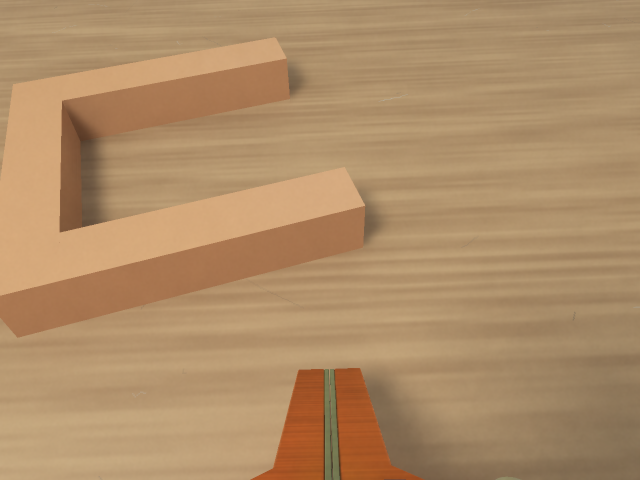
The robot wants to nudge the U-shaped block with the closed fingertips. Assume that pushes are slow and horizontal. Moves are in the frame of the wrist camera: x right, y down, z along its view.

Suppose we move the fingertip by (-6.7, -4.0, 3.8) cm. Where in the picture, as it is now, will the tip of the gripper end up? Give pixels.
(83, 222)

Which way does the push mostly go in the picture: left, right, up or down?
left

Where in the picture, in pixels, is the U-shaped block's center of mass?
(140, 164)

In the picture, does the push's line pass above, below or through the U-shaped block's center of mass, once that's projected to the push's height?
Below it

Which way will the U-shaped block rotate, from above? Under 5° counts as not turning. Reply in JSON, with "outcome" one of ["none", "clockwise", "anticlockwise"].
{"outcome": "clockwise"}
